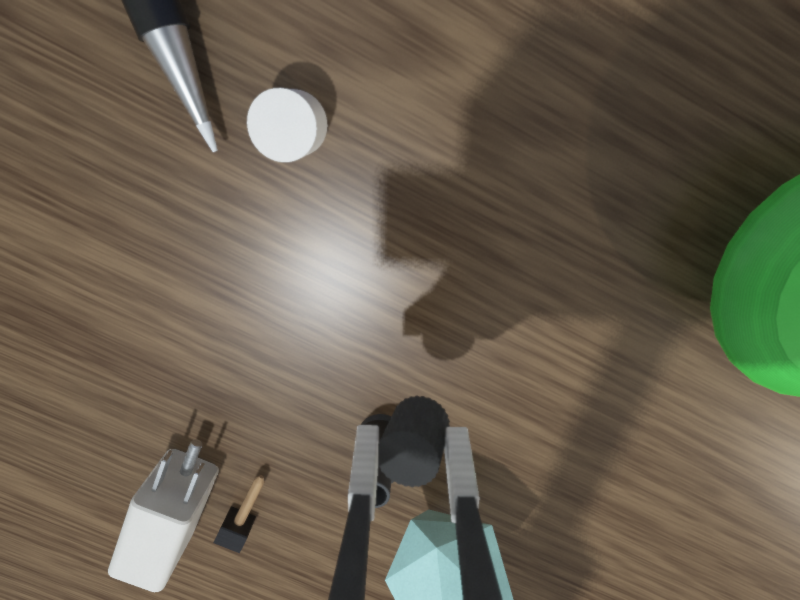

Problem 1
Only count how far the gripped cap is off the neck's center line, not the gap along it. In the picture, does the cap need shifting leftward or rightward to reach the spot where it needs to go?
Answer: It needs shifting leftward.
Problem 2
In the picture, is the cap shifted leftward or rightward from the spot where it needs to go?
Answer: It's shifted rightward.
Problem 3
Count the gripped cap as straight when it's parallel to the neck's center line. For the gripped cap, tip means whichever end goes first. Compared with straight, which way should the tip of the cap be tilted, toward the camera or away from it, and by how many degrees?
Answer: Toward the camera, 3°
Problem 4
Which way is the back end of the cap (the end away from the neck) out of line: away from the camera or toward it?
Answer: Toward it
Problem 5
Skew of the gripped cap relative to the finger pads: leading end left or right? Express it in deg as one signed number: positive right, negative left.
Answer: 13
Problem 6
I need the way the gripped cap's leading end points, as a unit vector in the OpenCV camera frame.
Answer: [0.24, -0.30, 0.92]
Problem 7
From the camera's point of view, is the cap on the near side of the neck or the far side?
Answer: The near side.
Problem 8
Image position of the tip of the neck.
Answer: (372, 495)
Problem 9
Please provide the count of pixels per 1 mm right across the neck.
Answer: 2.9
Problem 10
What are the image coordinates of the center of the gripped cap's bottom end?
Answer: (421, 421)
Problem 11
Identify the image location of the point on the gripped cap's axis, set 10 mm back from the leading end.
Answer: (414, 439)
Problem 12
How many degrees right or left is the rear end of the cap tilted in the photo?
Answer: 11° left.
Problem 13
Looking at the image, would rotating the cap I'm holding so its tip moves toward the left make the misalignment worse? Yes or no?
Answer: No
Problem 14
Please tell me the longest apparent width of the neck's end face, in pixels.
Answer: 34
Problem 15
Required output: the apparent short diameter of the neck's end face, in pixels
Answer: 26
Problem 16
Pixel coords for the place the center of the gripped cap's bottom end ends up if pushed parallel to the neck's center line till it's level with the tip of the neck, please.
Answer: (421, 417)
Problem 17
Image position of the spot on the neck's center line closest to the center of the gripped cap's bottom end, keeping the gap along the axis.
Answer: (372, 499)
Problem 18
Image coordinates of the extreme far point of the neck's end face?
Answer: (371, 508)
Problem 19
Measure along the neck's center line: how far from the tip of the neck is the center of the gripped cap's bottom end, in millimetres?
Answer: 2 mm
